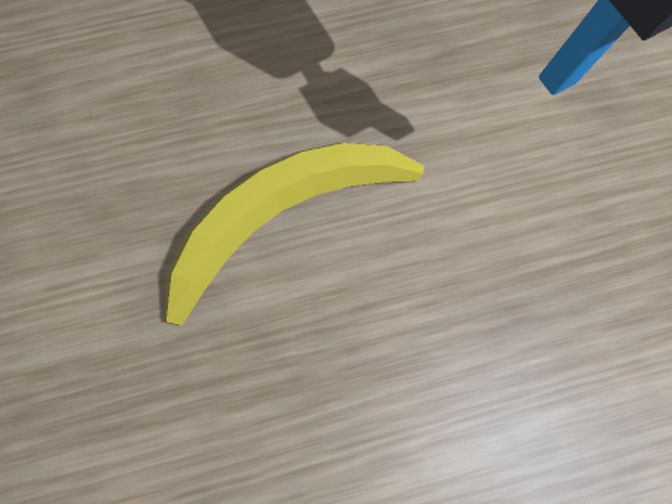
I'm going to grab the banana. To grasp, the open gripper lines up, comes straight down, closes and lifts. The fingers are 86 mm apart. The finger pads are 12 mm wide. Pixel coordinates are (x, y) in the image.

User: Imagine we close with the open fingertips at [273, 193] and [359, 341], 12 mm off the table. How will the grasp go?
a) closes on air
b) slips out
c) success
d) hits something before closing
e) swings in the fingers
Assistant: d
